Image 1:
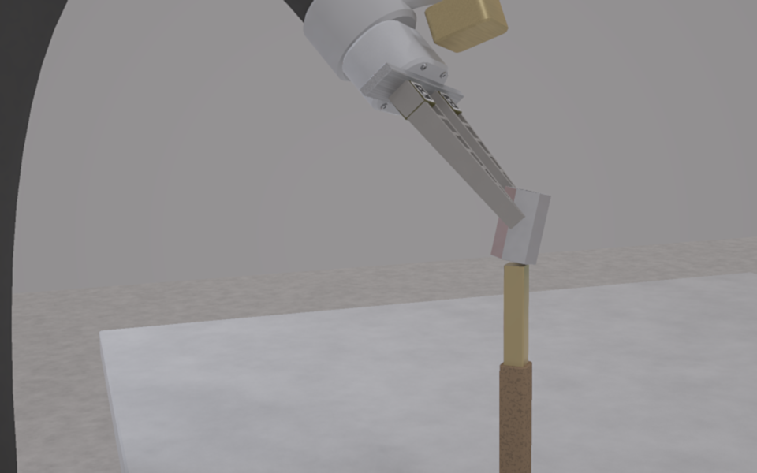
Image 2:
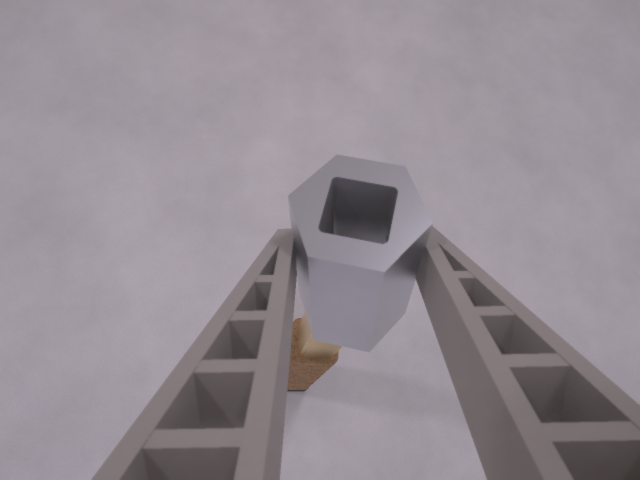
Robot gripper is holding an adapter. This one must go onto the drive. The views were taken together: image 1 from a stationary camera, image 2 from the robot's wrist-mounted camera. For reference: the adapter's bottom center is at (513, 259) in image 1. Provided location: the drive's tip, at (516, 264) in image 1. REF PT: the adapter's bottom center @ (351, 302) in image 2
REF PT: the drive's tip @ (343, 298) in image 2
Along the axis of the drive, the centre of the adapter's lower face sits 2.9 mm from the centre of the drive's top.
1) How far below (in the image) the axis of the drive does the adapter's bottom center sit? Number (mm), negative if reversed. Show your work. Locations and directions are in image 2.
Bottom at (351, 302), drive at (343, 298)
Gap along the axis ≈ 2.9 mm
Pushed straight on, it lands at (349, 305)
Its miss has a component of 6.4 px down in the image
Scale that way ≈ 3.71 px/mm
Offset = 6.4 / 3.71 = 1.7 mm
=> 1.7

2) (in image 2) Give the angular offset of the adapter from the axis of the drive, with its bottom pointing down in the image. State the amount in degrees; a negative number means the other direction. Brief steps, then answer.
Bottom at (351, 302)
30 mm back along its center line: (356, 243)
If it were straight, that would be at (377, 266)
The difference has a component of 23.5 px up in the image
At about 4.56 px/mm, that's 23.5 / 4.56 = 5.2 mm
Its top leans asin(5.2 / 30) = 10° that way, so its bottom points down in the image
=> 10

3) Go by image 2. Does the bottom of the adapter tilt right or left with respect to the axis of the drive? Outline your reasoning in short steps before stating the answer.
Bottom at (351, 302)
30 mm back along its center line: (356, 243)
If it were straight, that would be at (377, 266)
The difference has a component of 20.2 px left
At about 4.74 px/mm, that's 20.2 / 4.74 = 4.3 mm
Its top leans asin(4.3 / 30) = 8° that way, so its bottom points right
=> Right

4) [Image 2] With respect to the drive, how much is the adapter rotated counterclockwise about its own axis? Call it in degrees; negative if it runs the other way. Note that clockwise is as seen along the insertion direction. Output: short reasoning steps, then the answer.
Across its bottom, its midline runs from (302, 292) to (401, 313)
Matched to the drive, that would run from (300, 303) to (402, 301)
So it's rolled about 14° clockwise
=> -14
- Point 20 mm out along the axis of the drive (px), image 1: (516, 231)
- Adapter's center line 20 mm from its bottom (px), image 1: (520, 227)
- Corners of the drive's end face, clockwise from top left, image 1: (503, 265), (509, 261), (529, 263), (523, 266)
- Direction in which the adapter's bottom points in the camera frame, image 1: [-0.20, 0.97, 0.09]
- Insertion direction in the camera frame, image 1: [0.02, 0.99, 0.15]
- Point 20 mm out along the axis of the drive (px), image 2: (358, 276)
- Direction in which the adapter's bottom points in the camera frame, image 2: [0.02, 0.51, 0.86]
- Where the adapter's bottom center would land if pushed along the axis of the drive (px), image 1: (513, 264)

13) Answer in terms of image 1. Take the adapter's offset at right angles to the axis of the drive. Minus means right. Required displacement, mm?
-2.1 mm

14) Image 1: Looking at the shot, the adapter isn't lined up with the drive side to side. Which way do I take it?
Right

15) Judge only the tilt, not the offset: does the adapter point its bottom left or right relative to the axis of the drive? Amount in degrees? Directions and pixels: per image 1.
12° left

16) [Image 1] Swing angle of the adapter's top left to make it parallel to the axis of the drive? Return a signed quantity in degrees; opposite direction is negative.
12
